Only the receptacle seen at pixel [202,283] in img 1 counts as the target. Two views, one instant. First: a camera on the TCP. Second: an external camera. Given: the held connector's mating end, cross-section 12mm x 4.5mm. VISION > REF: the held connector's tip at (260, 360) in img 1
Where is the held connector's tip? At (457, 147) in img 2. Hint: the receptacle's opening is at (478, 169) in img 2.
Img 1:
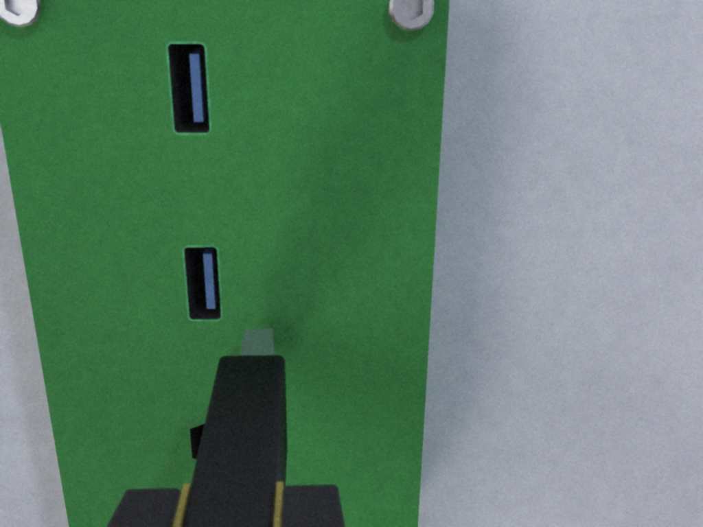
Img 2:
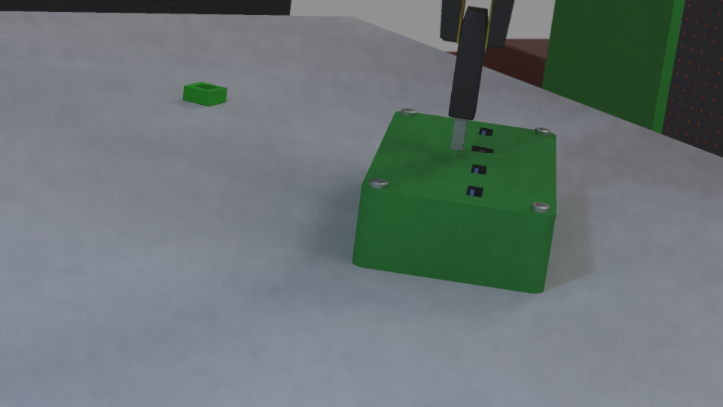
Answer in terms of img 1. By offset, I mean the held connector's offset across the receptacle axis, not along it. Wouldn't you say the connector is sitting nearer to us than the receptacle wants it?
No
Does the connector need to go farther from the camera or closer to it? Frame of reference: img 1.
Closer to the camera, by 9.3 mm.
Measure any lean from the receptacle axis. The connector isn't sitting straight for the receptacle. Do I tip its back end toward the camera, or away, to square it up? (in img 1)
Toward
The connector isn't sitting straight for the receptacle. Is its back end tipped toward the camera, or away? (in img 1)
Away
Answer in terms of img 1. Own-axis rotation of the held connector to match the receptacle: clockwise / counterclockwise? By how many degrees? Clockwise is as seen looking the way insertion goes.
0°
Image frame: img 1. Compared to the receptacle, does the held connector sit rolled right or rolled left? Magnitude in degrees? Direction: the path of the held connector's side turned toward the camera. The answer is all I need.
0°
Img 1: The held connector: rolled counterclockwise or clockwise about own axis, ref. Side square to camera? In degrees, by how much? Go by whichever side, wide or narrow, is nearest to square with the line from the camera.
8° counterclockwise
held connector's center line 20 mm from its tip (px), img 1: (250, 438)
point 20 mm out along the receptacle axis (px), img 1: (182, 343)
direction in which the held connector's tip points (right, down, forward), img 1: [-0.05, -0.41, 0.91]
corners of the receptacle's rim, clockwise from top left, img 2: (472, 164), (486, 166), (485, 174), (470, 172)
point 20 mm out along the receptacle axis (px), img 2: (487, 114)
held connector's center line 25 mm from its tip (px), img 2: (467, 79)
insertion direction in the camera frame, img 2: [-0.12, 0.95, 0.27]
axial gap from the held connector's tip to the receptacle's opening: 0.40 cm
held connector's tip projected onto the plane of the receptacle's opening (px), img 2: (455, 158)
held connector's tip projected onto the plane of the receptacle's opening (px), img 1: (261, 348)
